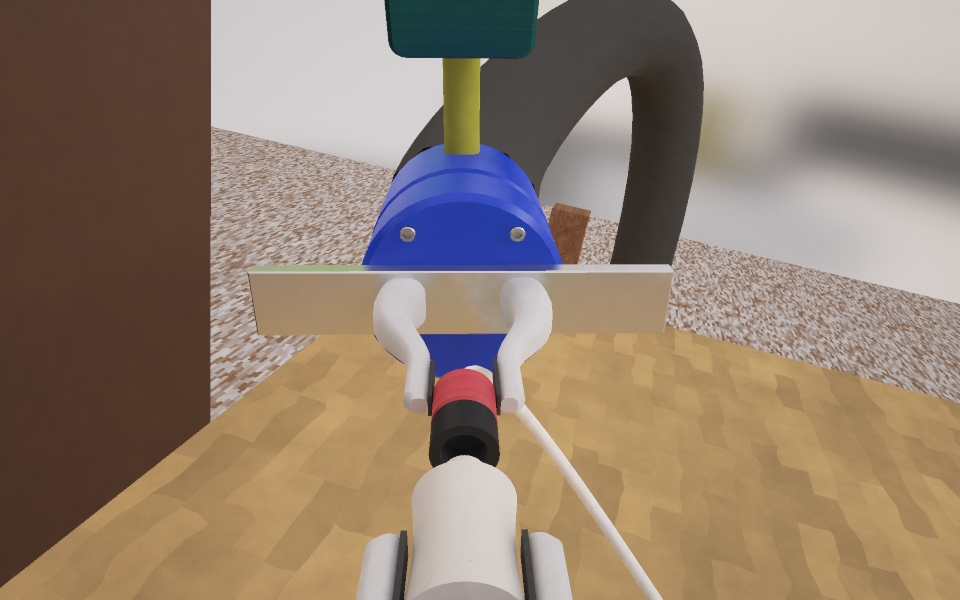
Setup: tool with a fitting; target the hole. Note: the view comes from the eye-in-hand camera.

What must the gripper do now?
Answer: It's lined up and straight, so guide it straight in.
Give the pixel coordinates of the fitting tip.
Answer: (464, 472)
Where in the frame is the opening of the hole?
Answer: (464, 454)
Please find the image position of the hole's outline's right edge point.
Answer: (488, 454)
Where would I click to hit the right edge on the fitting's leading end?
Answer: (485, 471)
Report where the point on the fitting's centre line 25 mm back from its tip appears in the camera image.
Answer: (464, 572)
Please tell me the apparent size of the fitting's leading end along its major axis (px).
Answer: 42 px
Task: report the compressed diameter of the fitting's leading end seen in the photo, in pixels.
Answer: 33 px
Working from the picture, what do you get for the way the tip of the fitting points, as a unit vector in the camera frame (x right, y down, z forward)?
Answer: [-0.02, -0.43, 0.90]
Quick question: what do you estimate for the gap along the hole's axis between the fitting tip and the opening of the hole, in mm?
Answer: 5.4 mm
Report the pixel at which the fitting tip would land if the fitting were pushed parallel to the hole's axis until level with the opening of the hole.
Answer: (464, 454)
